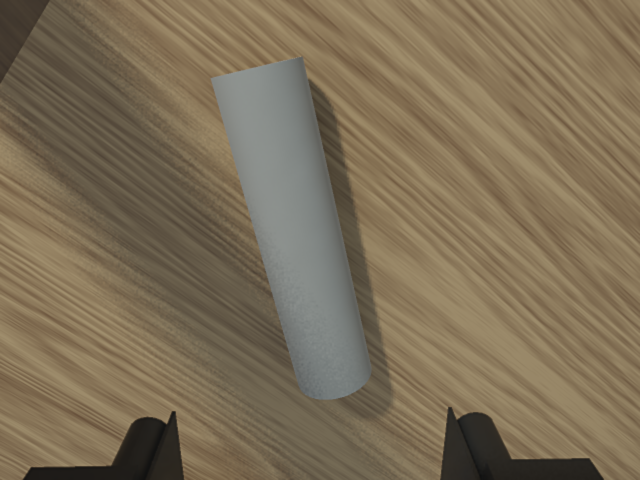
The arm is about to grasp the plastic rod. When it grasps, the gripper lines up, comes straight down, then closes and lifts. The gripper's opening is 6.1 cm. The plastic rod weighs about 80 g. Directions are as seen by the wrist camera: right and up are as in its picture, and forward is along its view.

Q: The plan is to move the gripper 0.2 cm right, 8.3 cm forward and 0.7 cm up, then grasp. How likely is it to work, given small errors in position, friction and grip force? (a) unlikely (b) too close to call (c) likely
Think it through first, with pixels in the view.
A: Open fingertips: (243, 344) and (397, 343)
Their height above the table: 1.6 cm
Way in: clear.
The fingers overlap it by 1.5 cm from their tips.
Width at the pads: 3.5 cm
Once gripped, the pads press on it about 5° from head-on.
Weight: about 80 g
Center of mass: (300, 238), 4.6 cm horizontally from the middle of where it's gripped
The pads can hold that.
Answer: c
